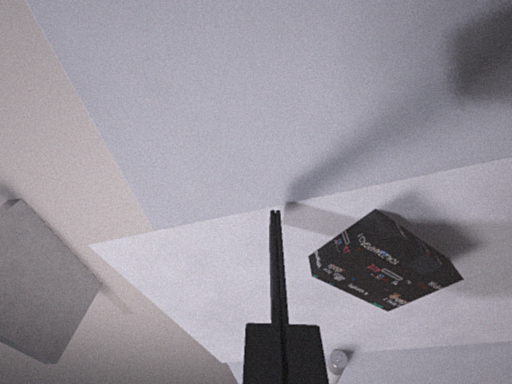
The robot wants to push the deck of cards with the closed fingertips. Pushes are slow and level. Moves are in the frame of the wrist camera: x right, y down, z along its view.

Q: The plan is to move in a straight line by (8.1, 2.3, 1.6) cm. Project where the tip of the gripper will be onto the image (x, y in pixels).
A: (388, 252)

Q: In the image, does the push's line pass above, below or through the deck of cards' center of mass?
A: Above it

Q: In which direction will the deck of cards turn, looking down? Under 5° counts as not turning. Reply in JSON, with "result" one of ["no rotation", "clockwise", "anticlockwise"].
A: {"result": "clockwise"}
